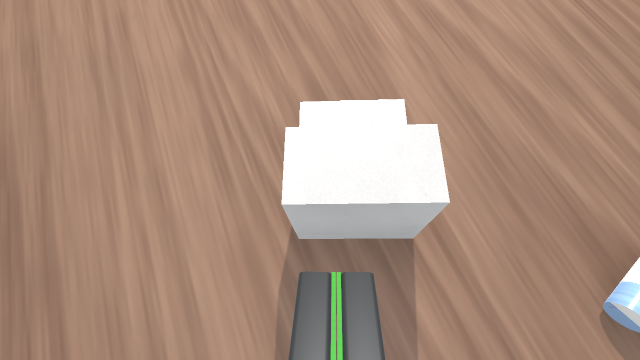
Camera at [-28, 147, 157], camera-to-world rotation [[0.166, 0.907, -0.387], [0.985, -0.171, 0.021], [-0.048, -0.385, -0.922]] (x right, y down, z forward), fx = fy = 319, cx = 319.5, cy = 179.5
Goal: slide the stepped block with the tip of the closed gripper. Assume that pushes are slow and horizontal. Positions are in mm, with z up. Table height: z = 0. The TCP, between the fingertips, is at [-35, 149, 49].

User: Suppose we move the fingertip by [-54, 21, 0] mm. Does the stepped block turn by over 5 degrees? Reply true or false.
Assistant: false

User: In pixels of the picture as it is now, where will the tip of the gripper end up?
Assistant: [364, 135]

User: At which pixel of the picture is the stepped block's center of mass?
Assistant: [356, 175]

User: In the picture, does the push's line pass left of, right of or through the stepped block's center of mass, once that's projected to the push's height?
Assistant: Through it
